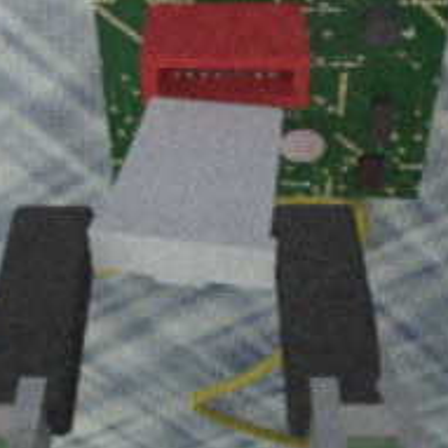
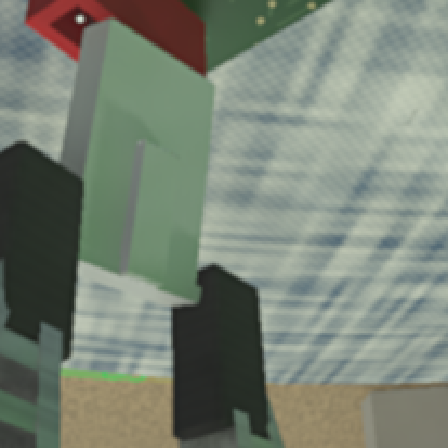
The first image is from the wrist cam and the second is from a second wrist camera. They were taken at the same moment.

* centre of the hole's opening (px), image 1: (224, 82)
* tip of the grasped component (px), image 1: (215, 115)
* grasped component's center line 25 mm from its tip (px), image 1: (186, 236)
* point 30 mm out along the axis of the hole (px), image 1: (222, 276)
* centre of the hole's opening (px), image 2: (118, 57)
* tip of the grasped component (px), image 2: (153, 56)
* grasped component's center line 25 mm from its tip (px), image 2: (125, 252)
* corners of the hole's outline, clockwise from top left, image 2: (47, 24), (77, 5), (184, 88), (154, 104)
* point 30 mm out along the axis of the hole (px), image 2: (101, 269)
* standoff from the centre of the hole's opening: 2 mm
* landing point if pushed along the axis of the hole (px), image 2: (153, 46)
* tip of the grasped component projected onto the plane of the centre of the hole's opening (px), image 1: (216, 106)
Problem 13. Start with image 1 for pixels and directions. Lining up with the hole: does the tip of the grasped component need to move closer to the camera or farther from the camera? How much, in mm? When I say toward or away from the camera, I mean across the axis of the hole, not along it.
closer, 5 mm
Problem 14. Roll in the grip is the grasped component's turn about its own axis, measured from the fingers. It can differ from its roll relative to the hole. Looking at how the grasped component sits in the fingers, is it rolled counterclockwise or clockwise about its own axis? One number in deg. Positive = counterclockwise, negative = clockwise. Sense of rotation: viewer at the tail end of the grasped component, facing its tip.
-1
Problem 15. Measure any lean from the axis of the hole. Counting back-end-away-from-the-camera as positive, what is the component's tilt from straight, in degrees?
-13 degrees
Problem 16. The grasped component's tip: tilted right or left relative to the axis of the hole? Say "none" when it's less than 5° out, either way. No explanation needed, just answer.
right
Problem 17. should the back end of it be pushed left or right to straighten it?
right
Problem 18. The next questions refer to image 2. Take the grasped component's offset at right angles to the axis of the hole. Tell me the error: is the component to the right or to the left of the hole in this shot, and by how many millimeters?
To the right, 4 millimeters
